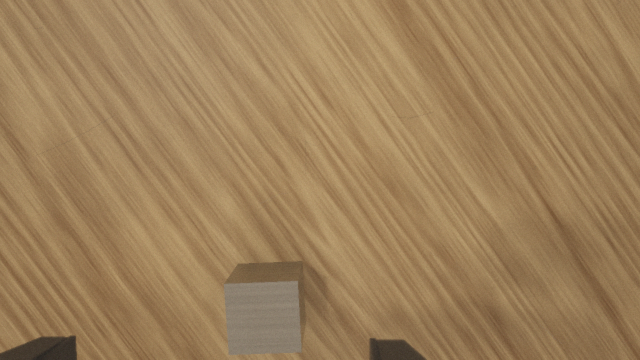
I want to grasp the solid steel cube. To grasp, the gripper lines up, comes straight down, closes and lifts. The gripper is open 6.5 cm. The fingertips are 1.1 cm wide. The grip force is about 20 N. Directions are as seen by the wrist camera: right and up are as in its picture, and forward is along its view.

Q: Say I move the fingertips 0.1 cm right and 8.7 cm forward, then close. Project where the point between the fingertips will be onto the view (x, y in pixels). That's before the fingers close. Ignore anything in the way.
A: (267, 279)

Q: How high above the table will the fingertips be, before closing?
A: 2.5 cm

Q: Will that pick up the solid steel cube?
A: Yes
